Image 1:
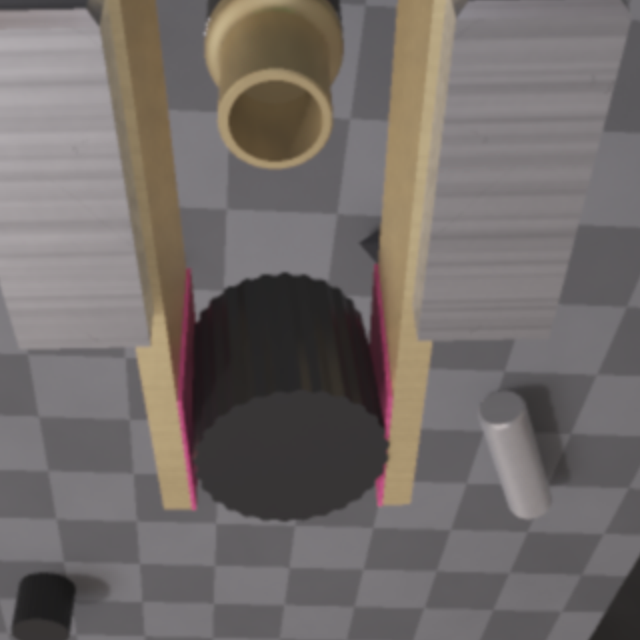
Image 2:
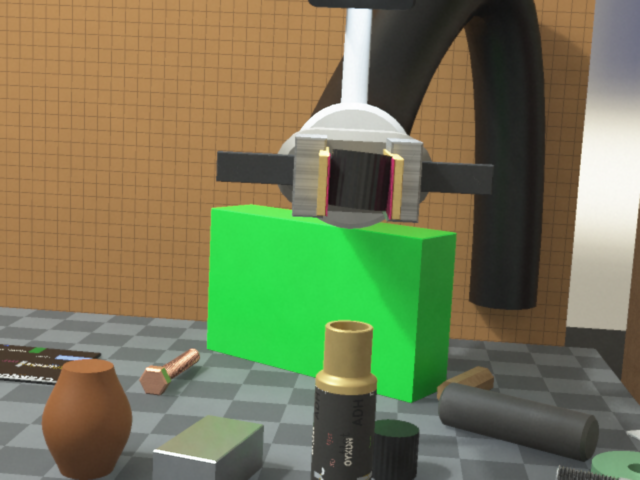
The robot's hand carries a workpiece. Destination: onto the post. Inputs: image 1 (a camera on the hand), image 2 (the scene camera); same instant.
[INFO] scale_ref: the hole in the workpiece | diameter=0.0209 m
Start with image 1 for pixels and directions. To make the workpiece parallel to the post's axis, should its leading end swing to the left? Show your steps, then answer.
Leading end at (278, 342)
20 mm back along its center line: (290, 446)
If it were straight, that would be at (280, 453)
The difference has a component of 10.8 px to the right
At about 7.83 px/mm, that's 10.8 / 7.83 = 1.4 mm
Its tail end leans asin(1.4 / 20) = 4° that way, so its leading end points to the left
Answer: No

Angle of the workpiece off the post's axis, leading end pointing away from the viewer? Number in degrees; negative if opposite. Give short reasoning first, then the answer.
If it were straight, the workpiece would be seen about 46° from end-on
It's seen about 42° from end-on
Its tail end leans 46 - 42 = 4° toward the viewer, so its leading end points away from the viewer
Answer: 4

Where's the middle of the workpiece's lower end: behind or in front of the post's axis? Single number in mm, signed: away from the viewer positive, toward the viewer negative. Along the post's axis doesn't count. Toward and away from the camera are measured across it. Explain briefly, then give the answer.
Image 1: leading end at (278, 342), post at (275, 122)
Image 2: leading end at (356, 207), post at (349, 325)
Let g be the gap along the axis, d the offset away from image 1's camera, and s the offset to the right in image 1
s ≈ -0.1 mm
In image 1 it looks 30.0 mm out along the axis: 0.56 g + 0.83 d = 30.0
In image 2 it looks 48.0 mm out along the axis: 0.97 g - 0.23 d + 0.01 s = 48.0
Solving: g = 50.0 mm, d = 2.4 mm
Answer: 2.4
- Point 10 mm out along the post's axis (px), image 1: (276, 157)
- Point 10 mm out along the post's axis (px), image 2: (350, 302)
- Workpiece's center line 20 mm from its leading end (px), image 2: (362, 158)
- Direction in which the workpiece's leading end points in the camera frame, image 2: [-0.12, 0.99, 0.08]
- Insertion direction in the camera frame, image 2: [-0.05, 0.99, 0.15]
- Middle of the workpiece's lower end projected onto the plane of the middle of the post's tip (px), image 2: (349, 327)
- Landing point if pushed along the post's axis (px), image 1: (275, 135)

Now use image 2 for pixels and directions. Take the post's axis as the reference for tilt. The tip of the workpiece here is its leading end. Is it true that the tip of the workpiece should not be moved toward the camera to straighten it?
Yes

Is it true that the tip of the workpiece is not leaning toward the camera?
No
